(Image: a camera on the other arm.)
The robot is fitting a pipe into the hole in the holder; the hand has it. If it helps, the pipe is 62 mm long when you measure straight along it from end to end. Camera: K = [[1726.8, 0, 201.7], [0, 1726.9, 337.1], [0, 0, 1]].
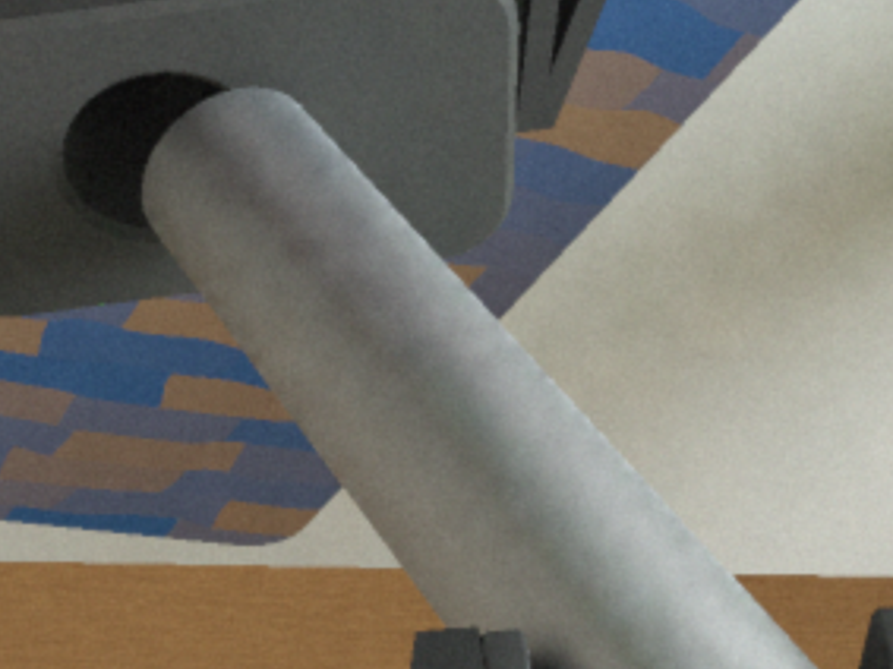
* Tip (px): (229, 170)
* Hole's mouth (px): (160, 160)
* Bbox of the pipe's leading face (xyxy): [141, 87, 313, 249]
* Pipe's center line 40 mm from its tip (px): (539, 548)
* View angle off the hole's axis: 38°
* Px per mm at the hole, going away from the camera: 10.8
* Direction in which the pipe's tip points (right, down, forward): [-0.43, -0.60, 0.68]
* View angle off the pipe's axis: 44°
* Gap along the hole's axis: 3 mm
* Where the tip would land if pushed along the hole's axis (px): (225, 149)
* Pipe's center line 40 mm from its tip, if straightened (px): (298, 617)
